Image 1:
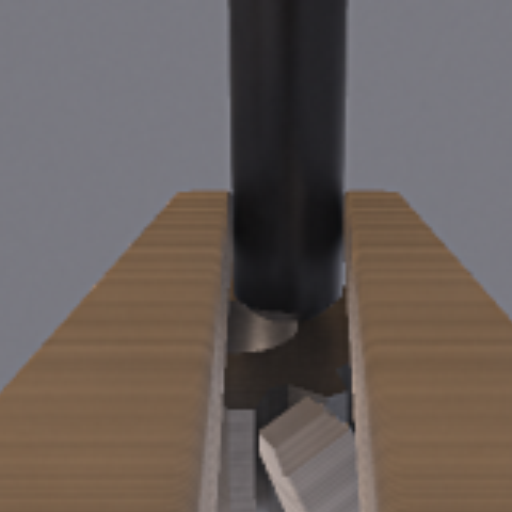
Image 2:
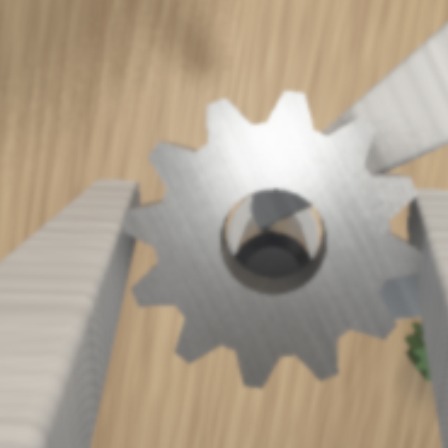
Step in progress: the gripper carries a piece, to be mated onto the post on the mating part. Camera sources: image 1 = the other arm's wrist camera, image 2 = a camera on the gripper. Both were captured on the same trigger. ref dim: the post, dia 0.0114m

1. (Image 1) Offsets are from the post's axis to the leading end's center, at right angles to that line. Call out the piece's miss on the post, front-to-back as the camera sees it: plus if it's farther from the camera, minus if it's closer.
-2.7 mm
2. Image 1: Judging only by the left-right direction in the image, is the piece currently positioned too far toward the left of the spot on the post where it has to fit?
Yes
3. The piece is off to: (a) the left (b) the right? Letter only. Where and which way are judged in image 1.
a
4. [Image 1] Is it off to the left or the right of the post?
left
